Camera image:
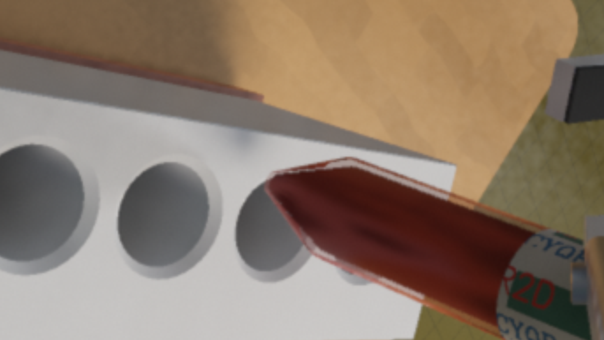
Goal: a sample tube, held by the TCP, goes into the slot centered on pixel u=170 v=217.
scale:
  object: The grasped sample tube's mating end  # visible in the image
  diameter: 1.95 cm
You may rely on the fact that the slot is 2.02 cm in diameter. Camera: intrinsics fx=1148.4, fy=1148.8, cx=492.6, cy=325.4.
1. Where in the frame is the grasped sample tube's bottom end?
x=274, y=183
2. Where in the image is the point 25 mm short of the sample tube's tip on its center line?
x=369, y=221
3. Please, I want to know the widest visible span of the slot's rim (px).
109
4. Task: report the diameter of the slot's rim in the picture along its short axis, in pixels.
87
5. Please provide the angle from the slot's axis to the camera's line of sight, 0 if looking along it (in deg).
39
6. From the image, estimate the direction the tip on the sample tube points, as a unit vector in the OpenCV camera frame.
[-0.78, -0.34, 0.53]
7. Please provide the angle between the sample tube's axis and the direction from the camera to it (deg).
45
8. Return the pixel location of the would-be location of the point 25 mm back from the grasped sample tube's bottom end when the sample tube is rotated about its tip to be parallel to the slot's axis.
x=366, y=217
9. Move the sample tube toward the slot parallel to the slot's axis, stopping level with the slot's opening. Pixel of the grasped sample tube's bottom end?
x=246, y=172
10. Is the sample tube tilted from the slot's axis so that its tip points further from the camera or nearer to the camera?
Nearer
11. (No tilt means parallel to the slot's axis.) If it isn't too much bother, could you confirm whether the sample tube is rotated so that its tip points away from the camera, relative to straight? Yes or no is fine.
No
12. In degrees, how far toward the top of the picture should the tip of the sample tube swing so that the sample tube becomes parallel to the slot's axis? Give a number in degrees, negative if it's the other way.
-1
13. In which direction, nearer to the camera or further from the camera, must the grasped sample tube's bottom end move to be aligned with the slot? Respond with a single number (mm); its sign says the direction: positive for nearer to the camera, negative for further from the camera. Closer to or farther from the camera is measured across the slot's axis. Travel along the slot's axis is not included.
12.7
